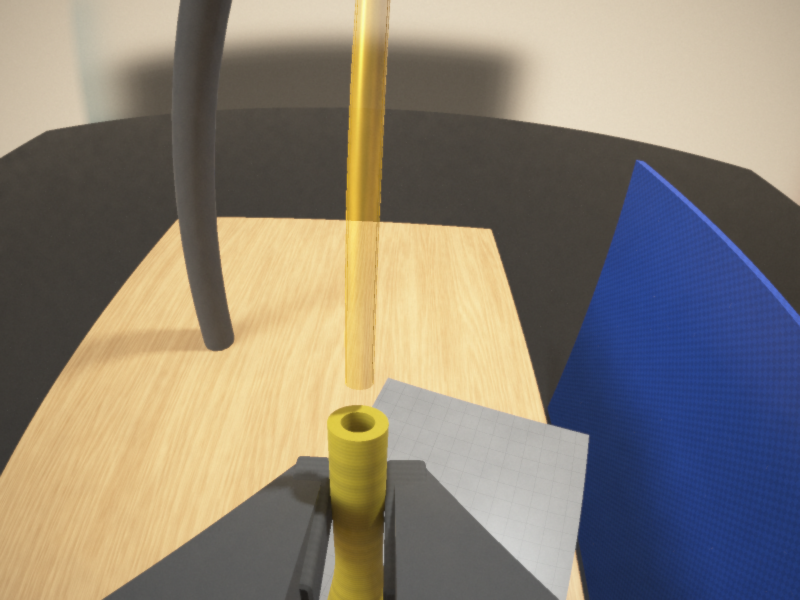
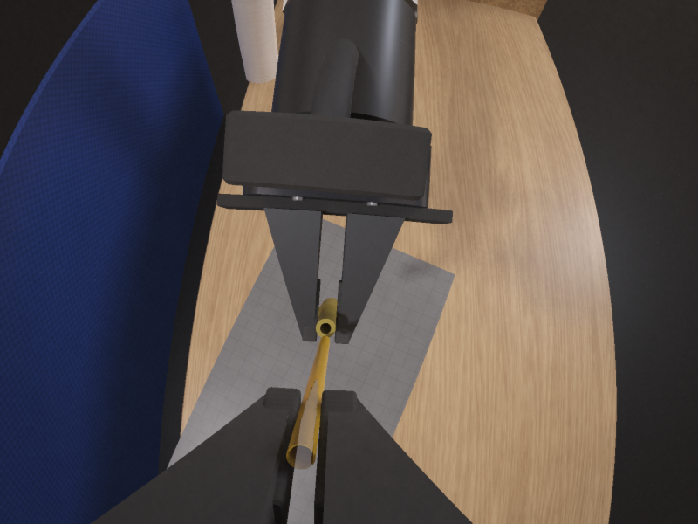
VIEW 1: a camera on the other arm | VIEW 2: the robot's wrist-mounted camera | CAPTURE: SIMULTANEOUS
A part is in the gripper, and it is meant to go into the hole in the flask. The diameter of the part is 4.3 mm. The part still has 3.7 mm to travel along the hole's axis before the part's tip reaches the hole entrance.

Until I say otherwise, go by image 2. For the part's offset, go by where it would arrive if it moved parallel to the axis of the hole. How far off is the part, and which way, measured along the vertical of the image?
5 mm toward the bottom
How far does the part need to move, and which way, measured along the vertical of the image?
5 mm toward the top
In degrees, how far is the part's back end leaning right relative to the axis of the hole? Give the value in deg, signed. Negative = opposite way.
0.0
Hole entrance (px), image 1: (357, 422)
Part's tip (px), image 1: (359, 382)
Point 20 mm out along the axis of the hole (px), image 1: (359, 289)
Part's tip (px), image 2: (325, 340)
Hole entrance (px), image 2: (325, 328)
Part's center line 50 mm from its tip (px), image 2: (320, 364)
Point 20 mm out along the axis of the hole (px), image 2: (324, 334)
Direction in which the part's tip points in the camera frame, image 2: [-0.03, 0.04, 1.00]
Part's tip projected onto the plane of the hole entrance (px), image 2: (325, 339)
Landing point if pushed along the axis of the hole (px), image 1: (359, 402)
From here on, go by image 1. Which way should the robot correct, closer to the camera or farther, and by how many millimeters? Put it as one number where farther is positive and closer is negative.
-5 mm
